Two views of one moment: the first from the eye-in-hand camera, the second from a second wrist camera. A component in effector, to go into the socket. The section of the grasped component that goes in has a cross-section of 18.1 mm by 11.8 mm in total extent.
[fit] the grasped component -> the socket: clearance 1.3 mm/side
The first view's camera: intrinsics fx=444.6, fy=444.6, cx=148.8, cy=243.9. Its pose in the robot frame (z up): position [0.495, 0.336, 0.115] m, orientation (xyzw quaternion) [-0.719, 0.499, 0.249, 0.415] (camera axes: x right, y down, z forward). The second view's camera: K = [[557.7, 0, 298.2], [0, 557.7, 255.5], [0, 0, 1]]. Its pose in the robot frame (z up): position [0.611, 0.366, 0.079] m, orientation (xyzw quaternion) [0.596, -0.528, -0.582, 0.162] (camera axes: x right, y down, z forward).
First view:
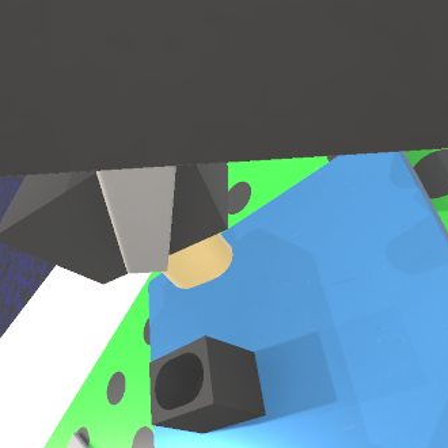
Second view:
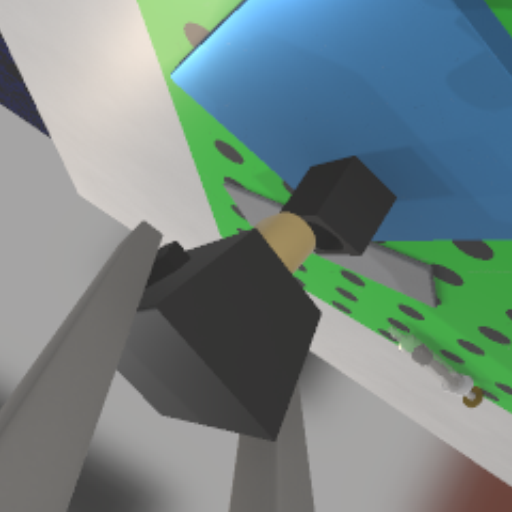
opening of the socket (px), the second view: [316, 236]
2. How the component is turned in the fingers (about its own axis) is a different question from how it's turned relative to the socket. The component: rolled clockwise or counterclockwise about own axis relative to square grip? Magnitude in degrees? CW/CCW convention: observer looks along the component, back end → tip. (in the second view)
1° clockwise
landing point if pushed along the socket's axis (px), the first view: [240, 283]
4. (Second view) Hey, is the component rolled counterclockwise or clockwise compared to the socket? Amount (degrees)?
0°
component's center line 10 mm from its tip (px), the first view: [180, 243]
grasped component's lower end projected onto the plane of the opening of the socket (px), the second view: [319, 186]
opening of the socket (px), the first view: [178, 381]
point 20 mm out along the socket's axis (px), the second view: [280, 292]
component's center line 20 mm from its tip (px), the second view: [234, 291]
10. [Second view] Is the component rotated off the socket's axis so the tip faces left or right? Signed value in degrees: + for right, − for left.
8
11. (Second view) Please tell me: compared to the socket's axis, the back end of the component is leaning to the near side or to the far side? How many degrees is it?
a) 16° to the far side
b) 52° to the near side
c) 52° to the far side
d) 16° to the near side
d
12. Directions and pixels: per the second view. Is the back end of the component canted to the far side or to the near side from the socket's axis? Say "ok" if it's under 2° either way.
near side
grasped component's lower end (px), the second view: [287, 233]
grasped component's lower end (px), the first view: [203, 267]
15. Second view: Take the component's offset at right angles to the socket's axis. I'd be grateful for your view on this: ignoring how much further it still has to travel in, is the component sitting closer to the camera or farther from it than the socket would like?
closer
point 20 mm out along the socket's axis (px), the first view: [121, 366]
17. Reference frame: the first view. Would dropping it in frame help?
Yes
